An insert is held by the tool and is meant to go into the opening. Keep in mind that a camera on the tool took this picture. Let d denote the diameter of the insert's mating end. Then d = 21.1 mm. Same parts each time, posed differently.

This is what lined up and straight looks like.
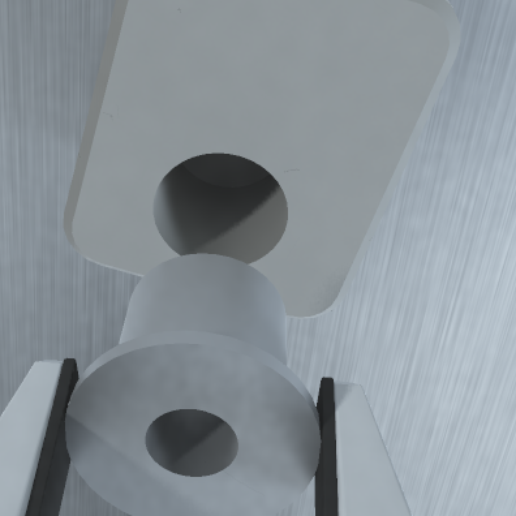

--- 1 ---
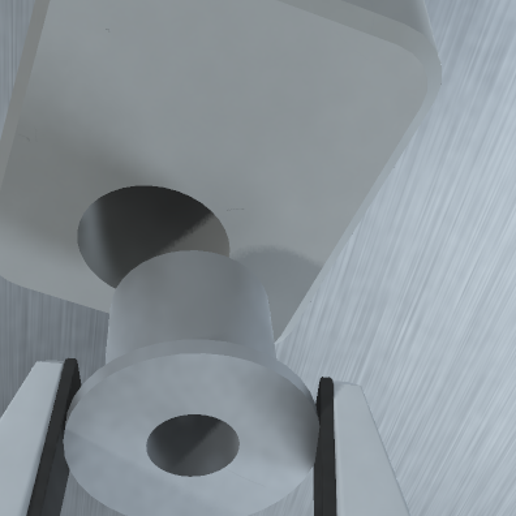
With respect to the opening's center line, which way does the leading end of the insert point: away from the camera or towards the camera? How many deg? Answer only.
Away, 5°
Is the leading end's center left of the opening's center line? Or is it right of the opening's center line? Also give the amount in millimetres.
Right, 6.6 mm
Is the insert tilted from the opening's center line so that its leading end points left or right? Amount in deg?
Left, 7°
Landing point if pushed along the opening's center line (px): [198, 258]

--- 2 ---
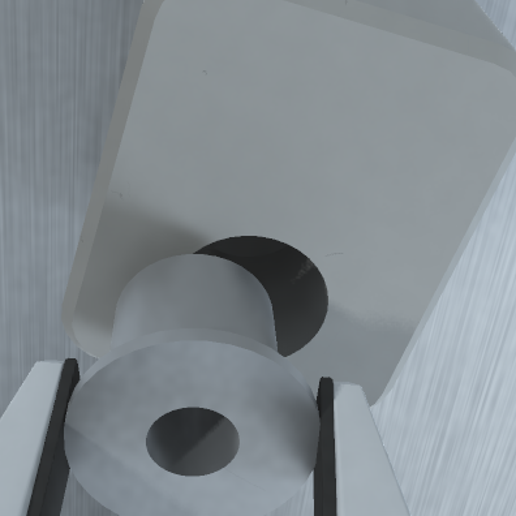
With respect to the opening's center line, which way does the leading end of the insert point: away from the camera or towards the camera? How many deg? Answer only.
Away, 1°
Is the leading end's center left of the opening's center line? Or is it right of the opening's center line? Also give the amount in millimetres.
Left, 7.2 mm
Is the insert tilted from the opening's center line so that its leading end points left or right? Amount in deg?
Left, 3°
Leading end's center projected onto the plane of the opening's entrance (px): [195, 302]
